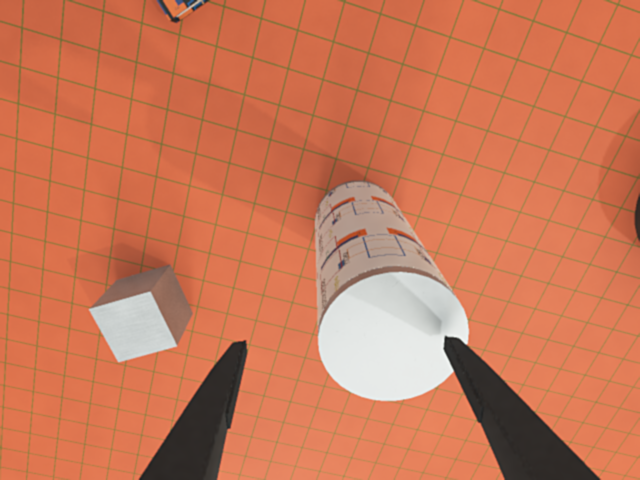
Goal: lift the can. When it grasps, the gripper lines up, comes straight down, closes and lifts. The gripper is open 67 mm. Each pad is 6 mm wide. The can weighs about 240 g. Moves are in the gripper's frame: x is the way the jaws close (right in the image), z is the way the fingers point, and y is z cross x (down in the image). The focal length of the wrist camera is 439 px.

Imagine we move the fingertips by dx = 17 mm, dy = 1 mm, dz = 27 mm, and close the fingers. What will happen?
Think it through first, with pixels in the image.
Open fingertips: [299, 307] and [467, 304]
Their height above the table: 112 mm
Way in: clear.
The fingers overlap it by 22 mm from their tips.
Width at the pads: 52 mm
Once gripped, the pads press on it head-on.
Weight: about 240 g
Center of mass: [369, 263], 2 mm horizontally from the middle of where it's gripped
The pads can hold that.
Answer: It's held firmly, and lifts cleanly.
